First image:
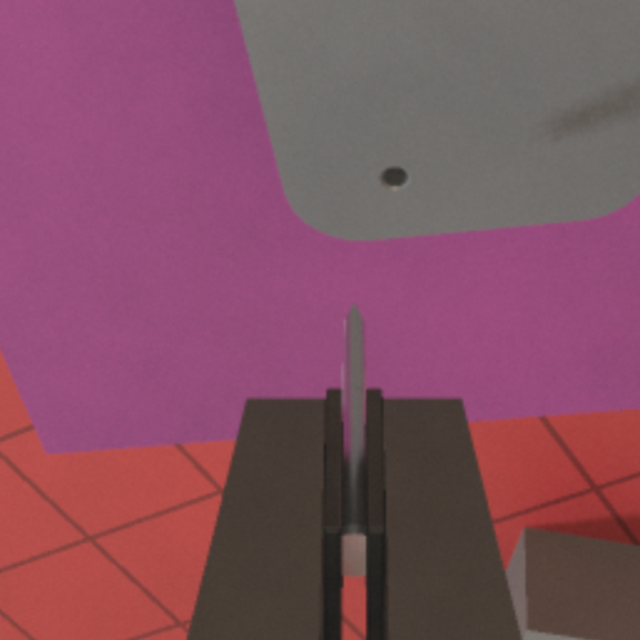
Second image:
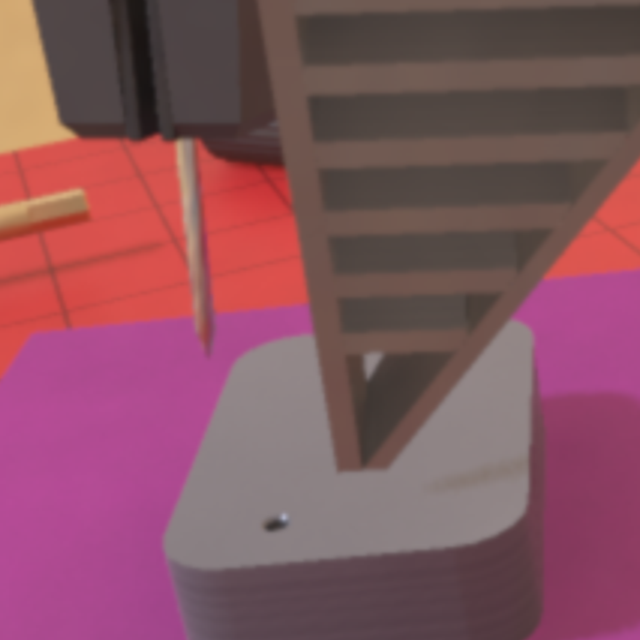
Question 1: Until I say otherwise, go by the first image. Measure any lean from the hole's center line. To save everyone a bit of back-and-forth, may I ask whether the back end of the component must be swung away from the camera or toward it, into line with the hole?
Away
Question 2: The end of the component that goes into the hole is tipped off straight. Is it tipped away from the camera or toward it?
away
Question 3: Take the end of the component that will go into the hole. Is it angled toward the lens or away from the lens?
Away from the lens
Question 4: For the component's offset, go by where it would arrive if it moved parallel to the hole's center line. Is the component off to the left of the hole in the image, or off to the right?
It's off to the left.
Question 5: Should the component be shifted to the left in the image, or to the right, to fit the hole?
It should be shifted to the right.
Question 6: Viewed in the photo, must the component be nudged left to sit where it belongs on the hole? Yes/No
No
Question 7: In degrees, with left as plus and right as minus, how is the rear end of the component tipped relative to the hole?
-3°
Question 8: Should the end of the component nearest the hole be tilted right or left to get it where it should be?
right
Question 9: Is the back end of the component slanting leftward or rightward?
It slants rightward.
